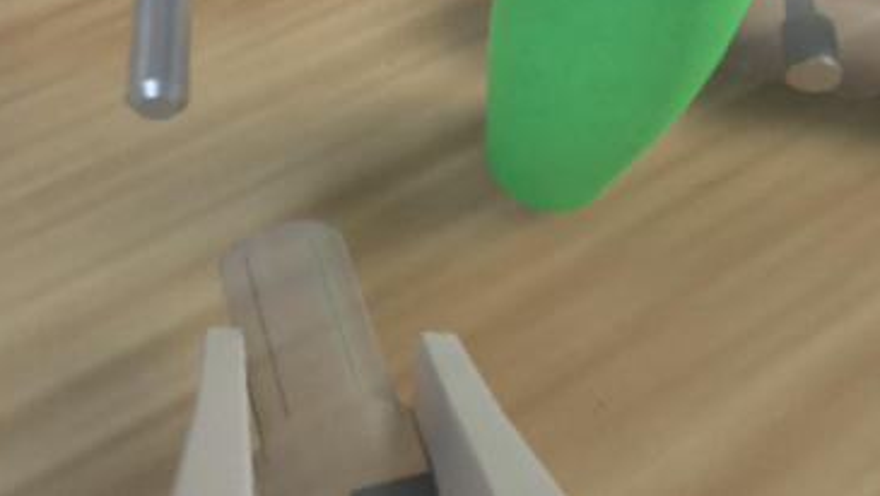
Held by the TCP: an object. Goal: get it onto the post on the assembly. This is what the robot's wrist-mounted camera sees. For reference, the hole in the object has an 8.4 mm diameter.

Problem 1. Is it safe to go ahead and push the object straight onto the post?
Not yet. Swing the object's back end 14 degrees left, pivoting on its leading end. Move the object 15 mm left and 12 mm towards the camera. Then guide it straight on.

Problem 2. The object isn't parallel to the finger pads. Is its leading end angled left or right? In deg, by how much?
left, 14 degrees
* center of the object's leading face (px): (280,254)
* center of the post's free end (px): (156,108)
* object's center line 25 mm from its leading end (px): (344,475)
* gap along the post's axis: 12 mm
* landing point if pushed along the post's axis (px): (277,161)
